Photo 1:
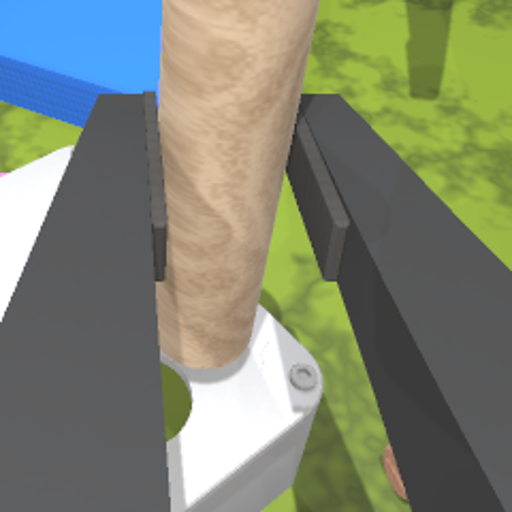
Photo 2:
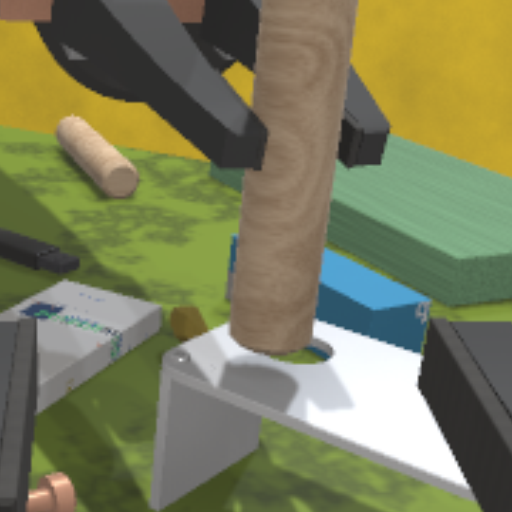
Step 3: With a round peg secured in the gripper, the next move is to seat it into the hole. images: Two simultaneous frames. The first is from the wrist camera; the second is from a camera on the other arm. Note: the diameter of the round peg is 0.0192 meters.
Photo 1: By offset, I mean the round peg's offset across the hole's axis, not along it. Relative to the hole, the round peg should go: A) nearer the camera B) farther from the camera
A
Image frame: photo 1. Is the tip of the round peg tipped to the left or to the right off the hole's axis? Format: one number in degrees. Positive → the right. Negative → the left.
-1
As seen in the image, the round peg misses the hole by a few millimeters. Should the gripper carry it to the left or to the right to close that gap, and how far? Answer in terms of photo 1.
To the left, 10.6 mm
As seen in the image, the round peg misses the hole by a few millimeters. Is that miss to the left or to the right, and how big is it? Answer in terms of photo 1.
To the right, 10.6 mm
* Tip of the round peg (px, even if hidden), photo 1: (200,328)
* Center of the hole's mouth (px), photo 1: (139,396)
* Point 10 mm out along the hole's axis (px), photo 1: (140,367)
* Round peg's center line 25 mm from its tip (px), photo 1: (210,245)
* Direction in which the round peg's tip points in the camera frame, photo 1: [0.00, 0.74, 0.67]
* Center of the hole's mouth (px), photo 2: (293,347)
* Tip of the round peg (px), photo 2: (268,342)
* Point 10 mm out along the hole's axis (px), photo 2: (299,309)
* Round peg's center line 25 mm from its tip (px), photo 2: (281,239)
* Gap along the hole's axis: 6.5 mm
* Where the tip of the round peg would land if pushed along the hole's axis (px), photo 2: (265,367)
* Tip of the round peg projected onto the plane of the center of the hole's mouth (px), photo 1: (198,348)
